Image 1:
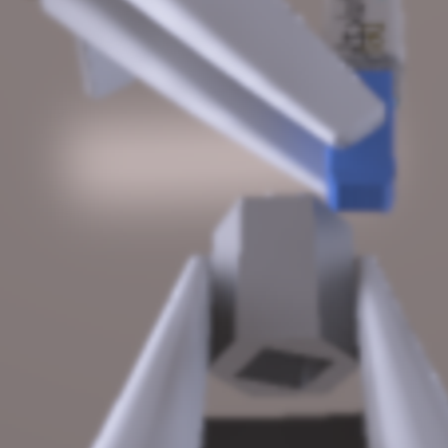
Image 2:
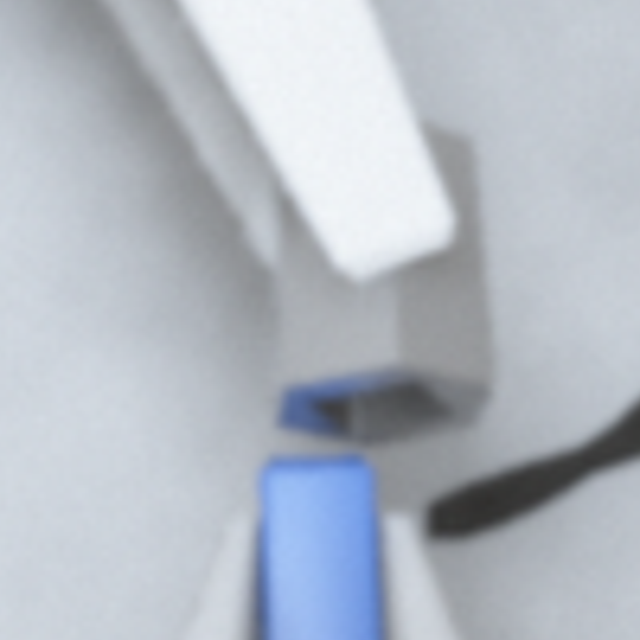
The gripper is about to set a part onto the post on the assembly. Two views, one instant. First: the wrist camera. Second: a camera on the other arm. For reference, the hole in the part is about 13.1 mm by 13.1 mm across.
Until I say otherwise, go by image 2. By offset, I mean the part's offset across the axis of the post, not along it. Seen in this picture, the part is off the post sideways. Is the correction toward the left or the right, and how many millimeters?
Toward the left, 7.7 mm
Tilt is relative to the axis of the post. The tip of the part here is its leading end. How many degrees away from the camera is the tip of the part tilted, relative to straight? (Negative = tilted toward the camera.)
-5°
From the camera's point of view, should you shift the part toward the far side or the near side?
The far side
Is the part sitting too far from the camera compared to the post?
No
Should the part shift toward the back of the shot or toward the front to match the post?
Toward the back
